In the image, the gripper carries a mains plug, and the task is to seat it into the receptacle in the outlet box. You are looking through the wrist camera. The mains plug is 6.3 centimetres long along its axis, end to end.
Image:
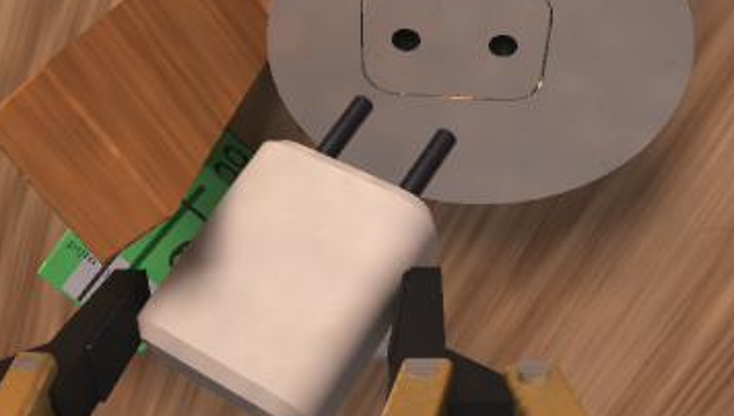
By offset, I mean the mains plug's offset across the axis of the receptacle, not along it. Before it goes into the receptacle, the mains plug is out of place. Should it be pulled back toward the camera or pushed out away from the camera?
Pulled back
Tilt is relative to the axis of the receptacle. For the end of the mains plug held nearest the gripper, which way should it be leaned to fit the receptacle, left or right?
right
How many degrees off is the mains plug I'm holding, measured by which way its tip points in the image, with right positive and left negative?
27°
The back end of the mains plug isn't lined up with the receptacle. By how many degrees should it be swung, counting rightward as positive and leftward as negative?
+27°
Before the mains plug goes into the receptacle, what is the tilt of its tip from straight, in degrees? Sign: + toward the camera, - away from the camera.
+15°
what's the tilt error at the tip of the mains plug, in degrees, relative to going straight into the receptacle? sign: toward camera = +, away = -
+15°
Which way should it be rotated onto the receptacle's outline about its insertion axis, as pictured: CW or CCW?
CW
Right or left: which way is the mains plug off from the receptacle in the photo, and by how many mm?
Left, 8.1 mm
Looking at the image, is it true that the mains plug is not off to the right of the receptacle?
Yes
